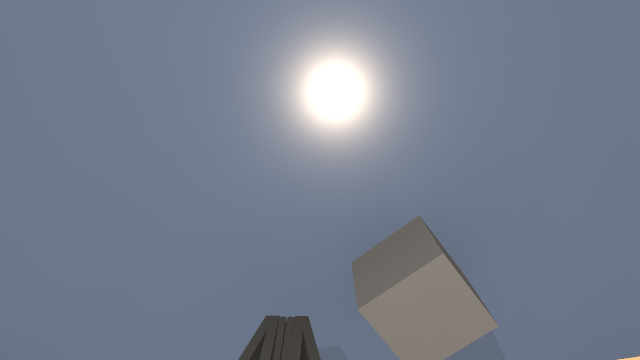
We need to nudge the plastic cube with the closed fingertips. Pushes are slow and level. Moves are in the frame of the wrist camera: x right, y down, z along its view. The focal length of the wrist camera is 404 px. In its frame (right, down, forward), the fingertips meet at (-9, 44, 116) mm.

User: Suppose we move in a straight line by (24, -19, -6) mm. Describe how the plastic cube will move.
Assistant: It slides, and turns clockwise by about 40° (seen from above).

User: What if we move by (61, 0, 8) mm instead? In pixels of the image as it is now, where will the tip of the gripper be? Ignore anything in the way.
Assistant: (488, 324)
